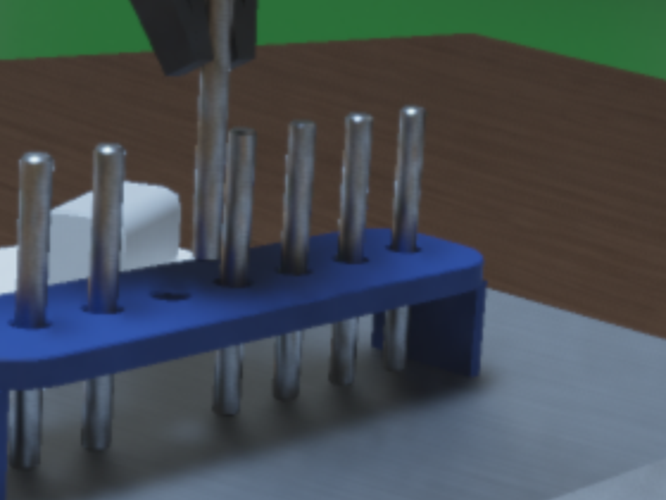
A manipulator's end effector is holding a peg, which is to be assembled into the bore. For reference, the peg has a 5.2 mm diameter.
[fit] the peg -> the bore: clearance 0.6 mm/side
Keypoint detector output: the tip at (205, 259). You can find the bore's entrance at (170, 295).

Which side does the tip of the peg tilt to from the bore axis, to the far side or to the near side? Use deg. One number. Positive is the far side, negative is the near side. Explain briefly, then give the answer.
If it were straight, the peg would be seen about 75° from end-on
It's seen about 75° from end-on
Its back end leans 75 - 75 = 0°
=> 0
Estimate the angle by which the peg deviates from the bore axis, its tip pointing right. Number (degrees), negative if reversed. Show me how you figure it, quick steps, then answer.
Tip at (205, 259)
30 mm back along its center line: (213, 98)
If it were straight, that would be at (215, 98)
The difference has a component of 1.1 px left
At about 5.71 px/mm, that's 1.1 / 5.71 = 0.2 mm
Its back end leans asin(0.2 / 30) = 0° that way
=> 0
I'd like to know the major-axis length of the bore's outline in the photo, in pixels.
37
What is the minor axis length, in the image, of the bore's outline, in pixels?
9
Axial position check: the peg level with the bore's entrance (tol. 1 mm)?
No
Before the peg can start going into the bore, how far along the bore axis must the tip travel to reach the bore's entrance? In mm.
6.1 mm
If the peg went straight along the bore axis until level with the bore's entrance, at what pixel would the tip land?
(203, 291)
